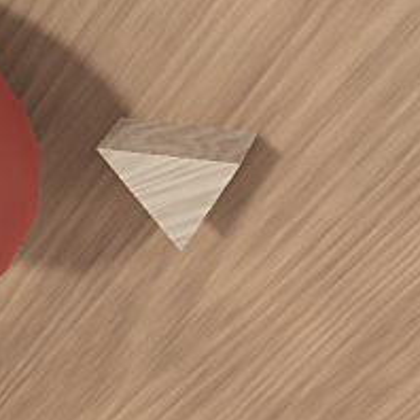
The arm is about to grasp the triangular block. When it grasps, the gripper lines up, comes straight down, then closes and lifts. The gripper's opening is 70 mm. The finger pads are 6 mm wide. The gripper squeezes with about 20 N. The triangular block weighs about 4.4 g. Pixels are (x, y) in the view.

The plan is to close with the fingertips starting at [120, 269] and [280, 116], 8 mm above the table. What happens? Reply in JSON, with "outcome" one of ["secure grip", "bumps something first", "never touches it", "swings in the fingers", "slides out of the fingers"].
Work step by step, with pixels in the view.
Way in: clear.
The fingers overlap it by 8 mm from their tips.
Width at the pads: 32 mm
Once gripped, the pads press on it about 10° from head-on.
Weight: about 4.4 g
Center of mass: [183, 173], 8 mm horizontally from the middle of where it's gripped
The pads can hold that.
Answer: {"outcome": "secure grip"}
